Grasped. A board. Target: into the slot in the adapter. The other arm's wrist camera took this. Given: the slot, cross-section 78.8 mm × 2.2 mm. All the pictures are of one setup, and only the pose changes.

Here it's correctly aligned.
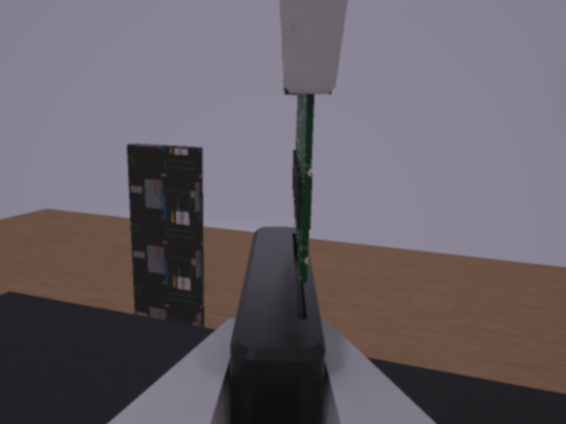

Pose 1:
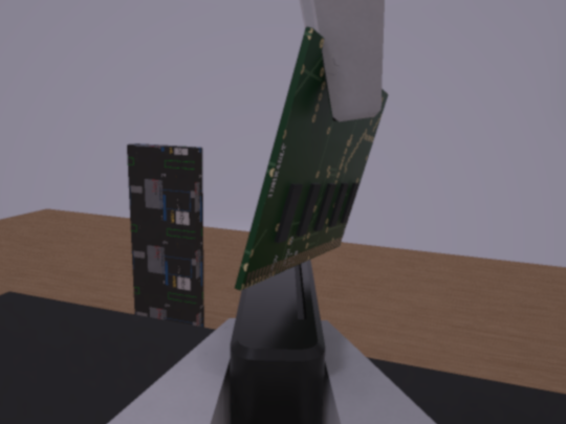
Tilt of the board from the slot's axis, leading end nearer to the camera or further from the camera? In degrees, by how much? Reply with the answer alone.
Nearer, 3°
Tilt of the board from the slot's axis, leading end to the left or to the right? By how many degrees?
Left, 14°
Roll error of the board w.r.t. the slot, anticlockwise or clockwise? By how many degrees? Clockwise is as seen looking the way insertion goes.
Clockwise, 23°
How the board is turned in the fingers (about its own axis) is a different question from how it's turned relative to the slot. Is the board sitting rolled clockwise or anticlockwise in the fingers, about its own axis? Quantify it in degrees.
Clockwise, 24°

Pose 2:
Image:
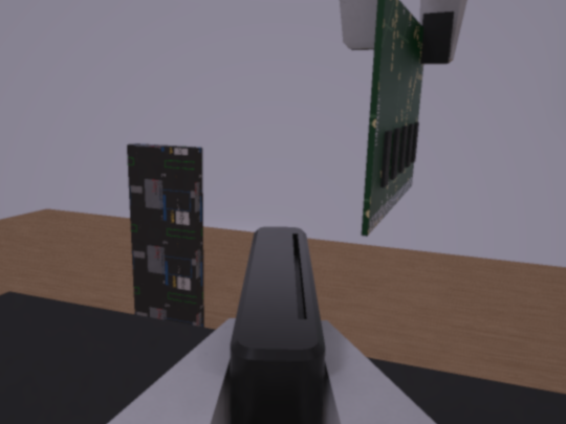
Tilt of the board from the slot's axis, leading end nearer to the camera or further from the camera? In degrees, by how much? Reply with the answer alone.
0°
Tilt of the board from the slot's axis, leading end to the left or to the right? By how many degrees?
0°
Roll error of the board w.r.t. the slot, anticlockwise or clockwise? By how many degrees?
Clockwise, 21°
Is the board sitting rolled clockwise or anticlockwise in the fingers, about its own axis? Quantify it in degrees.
Anticlockwise, 11°

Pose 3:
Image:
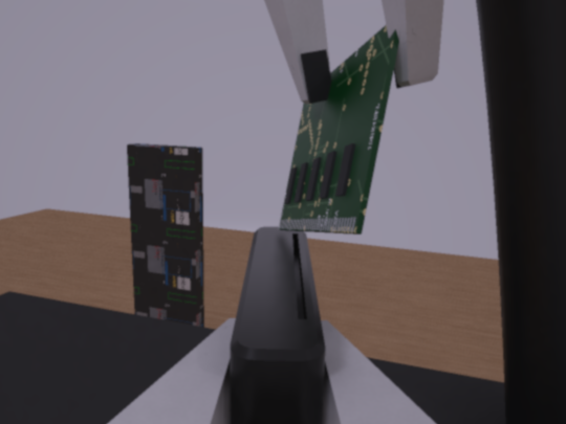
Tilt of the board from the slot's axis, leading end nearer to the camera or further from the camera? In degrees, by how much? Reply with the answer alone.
Nearer, 18°
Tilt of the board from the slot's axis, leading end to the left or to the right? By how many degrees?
Left, 9°
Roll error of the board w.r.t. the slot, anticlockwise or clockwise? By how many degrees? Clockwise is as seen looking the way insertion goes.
Anticlockwise, 13°
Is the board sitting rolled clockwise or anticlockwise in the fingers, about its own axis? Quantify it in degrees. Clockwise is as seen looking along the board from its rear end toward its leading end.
Clockwise, 17°

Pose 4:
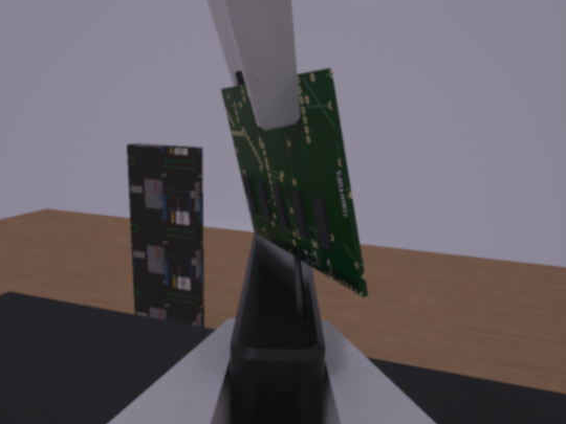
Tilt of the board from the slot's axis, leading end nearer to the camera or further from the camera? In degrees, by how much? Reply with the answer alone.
Further, 3°
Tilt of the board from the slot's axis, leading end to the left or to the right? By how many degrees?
Right, 13°
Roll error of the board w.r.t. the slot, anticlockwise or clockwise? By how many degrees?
Anticlockwise, 23°
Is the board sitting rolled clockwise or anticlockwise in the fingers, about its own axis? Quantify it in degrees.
Anticlockwise, 14°

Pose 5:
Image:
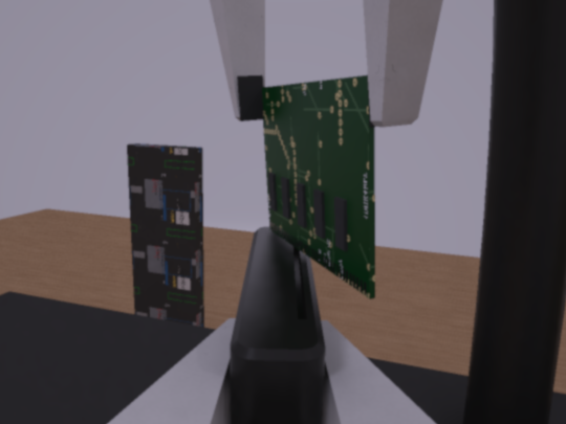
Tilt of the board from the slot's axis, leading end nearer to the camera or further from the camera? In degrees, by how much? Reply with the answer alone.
0°
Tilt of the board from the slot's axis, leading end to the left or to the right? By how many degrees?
Right, 4°
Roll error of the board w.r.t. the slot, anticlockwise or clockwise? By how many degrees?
Anticlockwise, 20°
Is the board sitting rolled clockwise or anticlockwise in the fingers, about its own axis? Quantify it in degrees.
Clockwise, 7°

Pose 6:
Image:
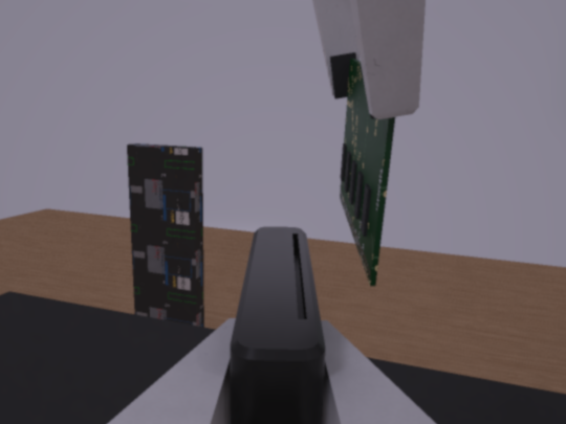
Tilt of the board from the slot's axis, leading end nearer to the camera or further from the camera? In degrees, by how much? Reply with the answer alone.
Further, 6°
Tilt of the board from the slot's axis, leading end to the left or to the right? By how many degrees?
Left, 1°
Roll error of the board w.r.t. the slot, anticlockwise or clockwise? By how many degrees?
0°
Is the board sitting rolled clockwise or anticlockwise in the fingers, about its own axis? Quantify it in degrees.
0°

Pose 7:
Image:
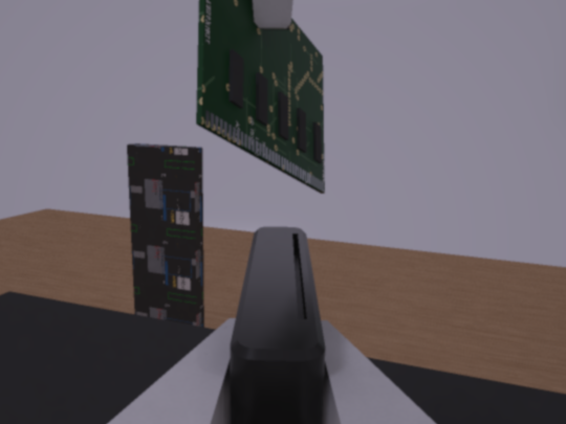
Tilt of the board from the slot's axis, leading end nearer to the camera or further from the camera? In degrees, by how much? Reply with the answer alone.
Nearer, 24°
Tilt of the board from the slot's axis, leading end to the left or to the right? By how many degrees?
Right, 2°
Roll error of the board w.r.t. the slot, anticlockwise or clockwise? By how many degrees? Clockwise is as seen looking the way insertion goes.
Clockwise, 26°
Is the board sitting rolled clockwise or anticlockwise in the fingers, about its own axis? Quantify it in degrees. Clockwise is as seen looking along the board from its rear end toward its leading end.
Clockwise, 26°
